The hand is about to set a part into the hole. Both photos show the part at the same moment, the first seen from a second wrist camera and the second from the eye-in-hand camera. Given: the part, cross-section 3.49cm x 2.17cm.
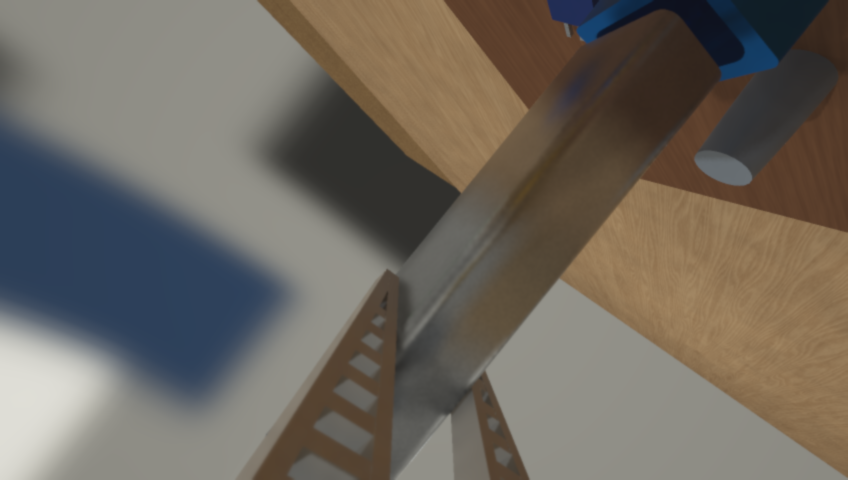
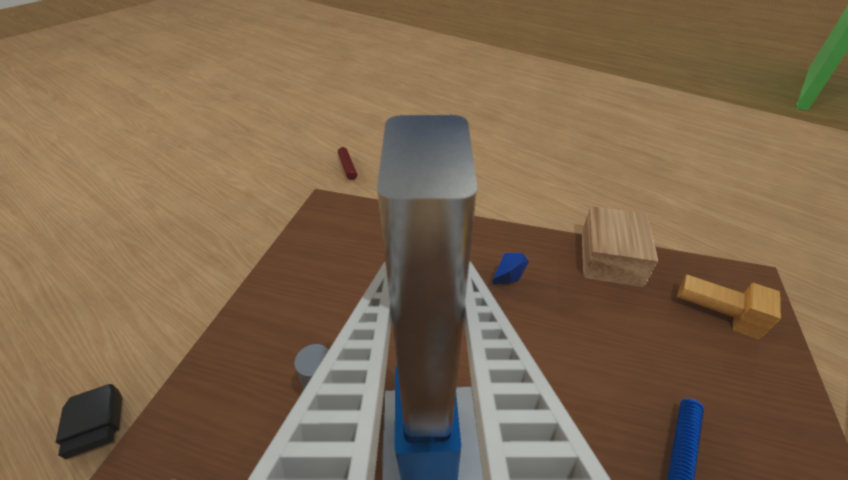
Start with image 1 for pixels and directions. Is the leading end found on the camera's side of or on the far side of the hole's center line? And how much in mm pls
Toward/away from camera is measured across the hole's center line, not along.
0 mm
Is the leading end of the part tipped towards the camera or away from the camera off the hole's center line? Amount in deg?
1.3 deg away
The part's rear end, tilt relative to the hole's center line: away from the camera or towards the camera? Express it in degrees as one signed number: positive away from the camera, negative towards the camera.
-1.3
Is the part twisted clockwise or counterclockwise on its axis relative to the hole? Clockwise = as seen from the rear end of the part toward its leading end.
Clockwise
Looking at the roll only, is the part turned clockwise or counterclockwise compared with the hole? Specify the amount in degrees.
2.5 deg clockwise
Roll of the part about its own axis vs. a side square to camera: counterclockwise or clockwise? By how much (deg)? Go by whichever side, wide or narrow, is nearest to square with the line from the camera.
23.8 deg clockwise
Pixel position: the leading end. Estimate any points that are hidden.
(640, 63)
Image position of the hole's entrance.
(660, 44)
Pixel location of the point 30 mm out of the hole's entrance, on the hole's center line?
(584, 140)
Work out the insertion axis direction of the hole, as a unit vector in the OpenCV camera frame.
[0.62, -0.78, -0.02]
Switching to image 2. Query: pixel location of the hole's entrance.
(426, 404)
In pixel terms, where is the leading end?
(428, 398)
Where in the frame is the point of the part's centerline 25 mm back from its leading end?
(428, 372)
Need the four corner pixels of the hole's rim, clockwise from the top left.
(403, 371), (445, 369), (452, 441), (403, 443)
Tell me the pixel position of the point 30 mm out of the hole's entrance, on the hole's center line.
(424, 374)
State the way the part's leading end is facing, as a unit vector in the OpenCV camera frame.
[0.01, 0.70, 0.71]
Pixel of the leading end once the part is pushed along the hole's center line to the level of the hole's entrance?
(428, 404)
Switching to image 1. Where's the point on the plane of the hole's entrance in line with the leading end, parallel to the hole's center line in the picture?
(657, 41)
